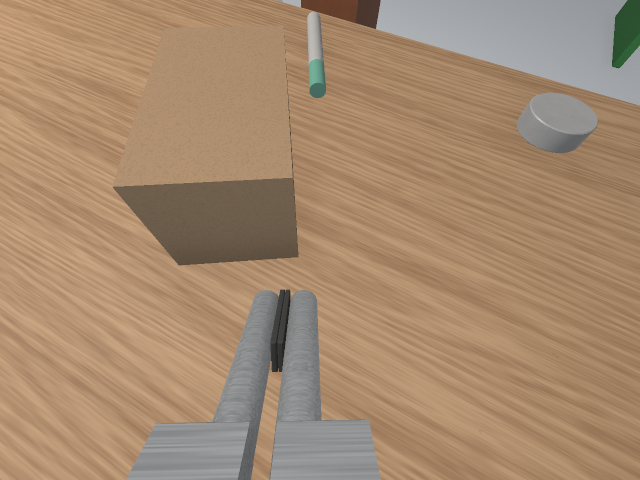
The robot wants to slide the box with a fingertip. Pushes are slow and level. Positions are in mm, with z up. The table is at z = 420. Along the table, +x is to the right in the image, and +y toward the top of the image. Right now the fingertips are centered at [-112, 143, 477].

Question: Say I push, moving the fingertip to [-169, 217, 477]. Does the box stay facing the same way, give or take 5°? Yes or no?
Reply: No

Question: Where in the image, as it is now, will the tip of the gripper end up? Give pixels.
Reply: [192, 174]

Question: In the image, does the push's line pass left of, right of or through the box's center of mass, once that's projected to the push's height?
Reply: Left of it
